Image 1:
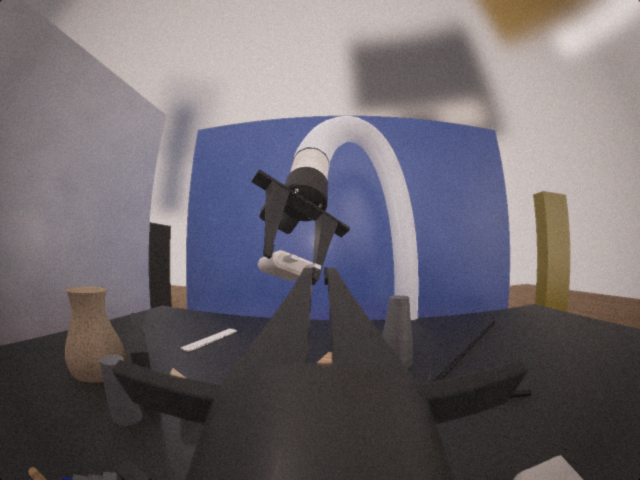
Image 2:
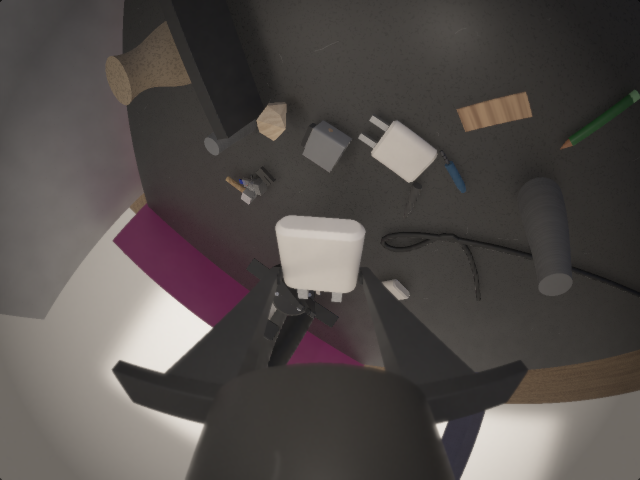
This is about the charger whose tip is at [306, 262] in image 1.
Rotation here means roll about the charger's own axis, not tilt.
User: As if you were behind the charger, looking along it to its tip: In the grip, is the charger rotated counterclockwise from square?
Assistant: no
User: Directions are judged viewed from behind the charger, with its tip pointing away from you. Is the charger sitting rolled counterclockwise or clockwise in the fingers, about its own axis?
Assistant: clockwise
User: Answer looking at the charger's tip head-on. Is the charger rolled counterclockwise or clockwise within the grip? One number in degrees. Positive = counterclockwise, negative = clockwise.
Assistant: 6.5
